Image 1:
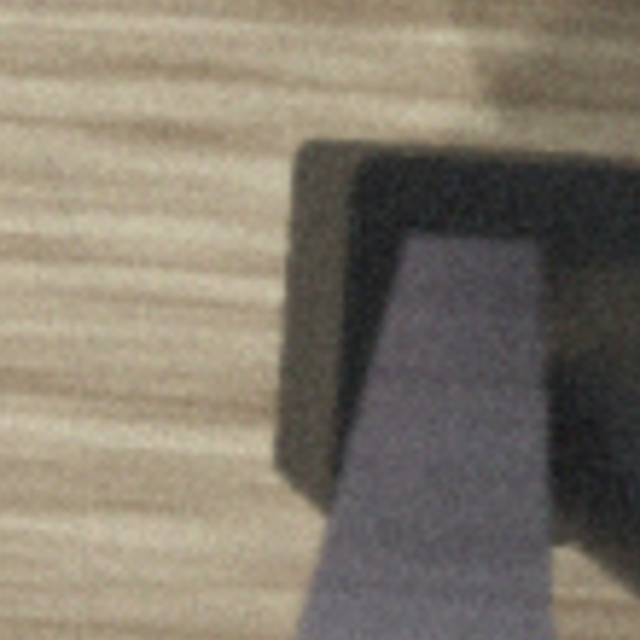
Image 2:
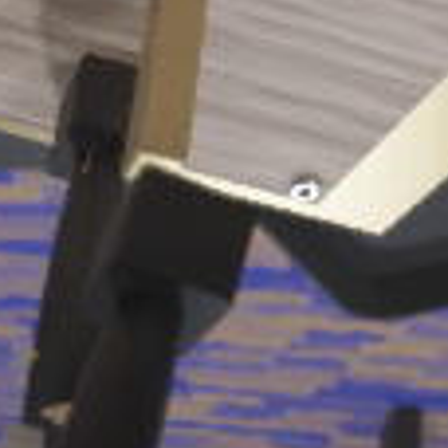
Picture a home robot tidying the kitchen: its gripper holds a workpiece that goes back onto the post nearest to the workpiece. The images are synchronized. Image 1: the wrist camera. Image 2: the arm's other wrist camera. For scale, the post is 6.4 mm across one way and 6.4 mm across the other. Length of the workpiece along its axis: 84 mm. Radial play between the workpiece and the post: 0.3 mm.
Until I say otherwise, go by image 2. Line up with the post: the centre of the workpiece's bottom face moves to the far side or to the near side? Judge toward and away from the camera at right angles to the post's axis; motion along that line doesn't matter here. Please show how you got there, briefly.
Leading end at [179, 216], post at [153, 170]
Gap along the axis ≈ 7.7 mm
Pushed straight on, it lands at [185, 165]
Its miss has a component of 6.9 px to the near side
Scale that way ≈ 4.96 px/mm
Offset = 6.9 / 4.96 = 1.4 mm
Answer: Far side

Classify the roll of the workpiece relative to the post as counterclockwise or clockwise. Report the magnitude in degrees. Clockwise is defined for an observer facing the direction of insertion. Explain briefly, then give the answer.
Across its leading end, its midline runs from [123, 194] to [234, 239]
Matched to the post, that would run from [123, 193] to [234, 239]
So it's rolled about 1° counterclockwise
Answer: 1 degree counterclockwise

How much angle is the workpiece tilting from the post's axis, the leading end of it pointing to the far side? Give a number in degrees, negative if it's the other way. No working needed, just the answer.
3

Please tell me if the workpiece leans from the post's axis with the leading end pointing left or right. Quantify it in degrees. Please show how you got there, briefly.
Leading end at [179, 216]
30 mm back along its center line: [115, 423]
If it were straight, that would be at [151, 436]
The difference has a component of 37.4 px left
At about 8.93 px/mm, that's 37.4 / 8.93 = 4.2 mm
Its rear end leans asin(4.2 / 30) = 8° that way, so its leading end points right
Answer: 8 degrees right

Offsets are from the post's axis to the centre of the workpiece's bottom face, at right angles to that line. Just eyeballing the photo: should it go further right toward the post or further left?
It should go further left.
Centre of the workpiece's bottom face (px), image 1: [452, 318]
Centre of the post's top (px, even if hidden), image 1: [517, 255]
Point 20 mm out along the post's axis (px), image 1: [558, 285]
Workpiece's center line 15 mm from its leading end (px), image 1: [533, 356]
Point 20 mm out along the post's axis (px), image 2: [135, 304]
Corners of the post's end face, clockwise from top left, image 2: [141, 152], [182, 163], [165, 188], [125, 177]
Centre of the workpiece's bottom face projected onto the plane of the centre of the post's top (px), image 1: [442, 305]

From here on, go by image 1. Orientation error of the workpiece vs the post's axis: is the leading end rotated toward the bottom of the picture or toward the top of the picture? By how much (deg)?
1 degree up
